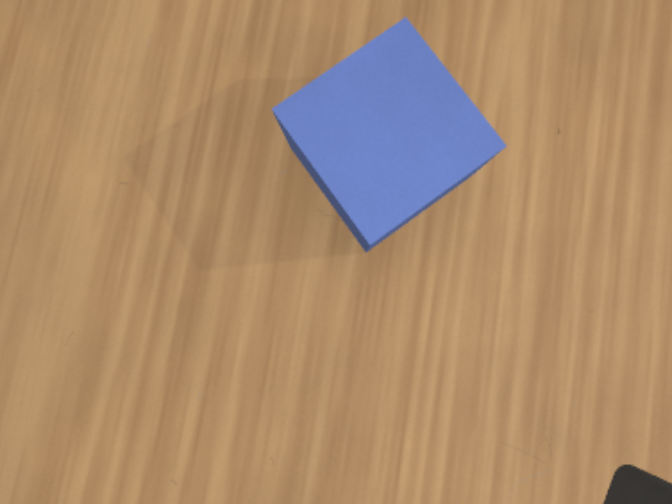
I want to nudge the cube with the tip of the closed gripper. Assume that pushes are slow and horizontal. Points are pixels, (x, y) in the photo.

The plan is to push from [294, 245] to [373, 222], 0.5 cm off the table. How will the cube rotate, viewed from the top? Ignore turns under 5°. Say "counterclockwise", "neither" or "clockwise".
counterclockwise

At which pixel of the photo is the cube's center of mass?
[383, 147]
